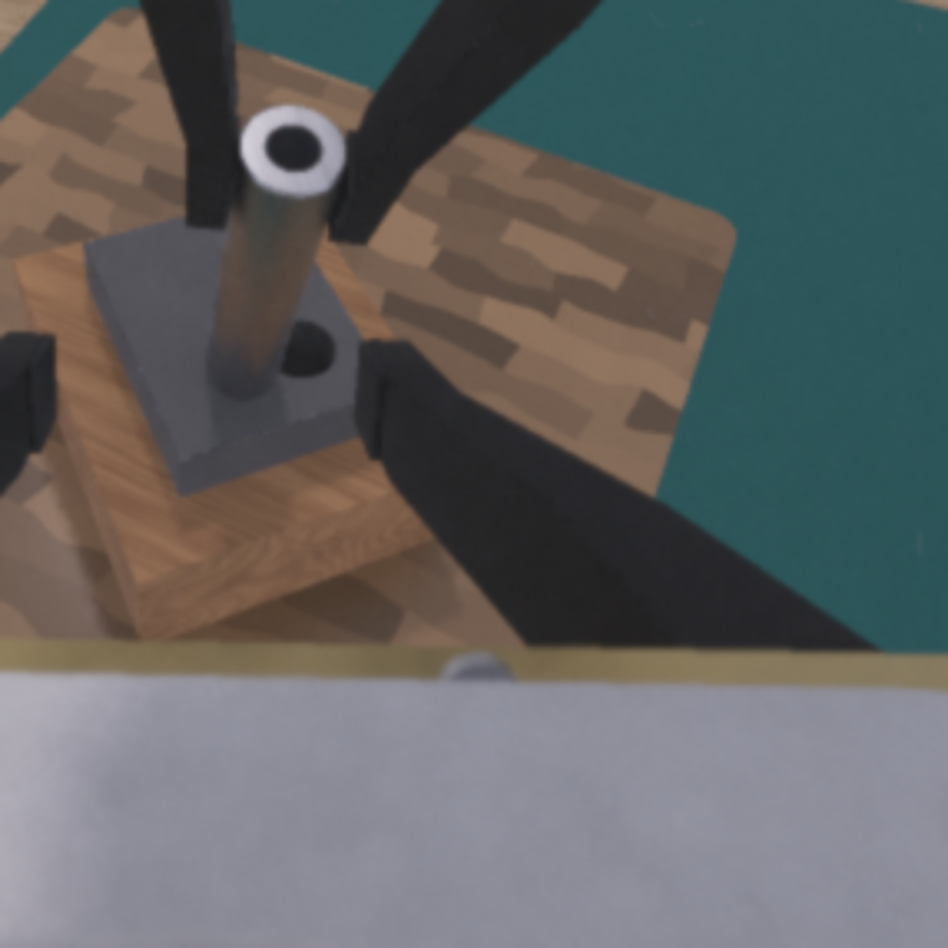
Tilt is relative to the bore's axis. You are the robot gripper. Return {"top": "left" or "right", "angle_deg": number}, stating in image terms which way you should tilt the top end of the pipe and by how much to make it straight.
{"top": "left", "angle_deg": 4}
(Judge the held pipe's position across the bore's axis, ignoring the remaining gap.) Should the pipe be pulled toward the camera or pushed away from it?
pushed
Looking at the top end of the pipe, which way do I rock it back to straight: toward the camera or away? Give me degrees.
Away from the camera, 11°
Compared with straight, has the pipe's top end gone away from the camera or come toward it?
Toward
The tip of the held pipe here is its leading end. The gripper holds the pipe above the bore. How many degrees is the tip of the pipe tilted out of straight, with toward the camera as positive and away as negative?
-11°
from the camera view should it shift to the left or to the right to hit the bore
to the right
